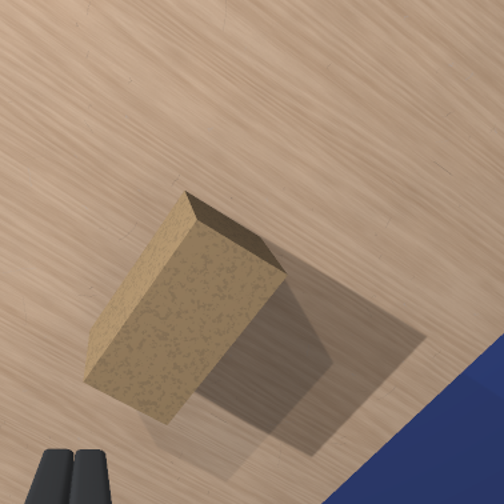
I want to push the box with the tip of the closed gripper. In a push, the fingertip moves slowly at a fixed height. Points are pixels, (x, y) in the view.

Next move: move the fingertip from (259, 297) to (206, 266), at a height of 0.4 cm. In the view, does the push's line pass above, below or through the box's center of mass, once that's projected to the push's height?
Above it

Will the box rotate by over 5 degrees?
Yes
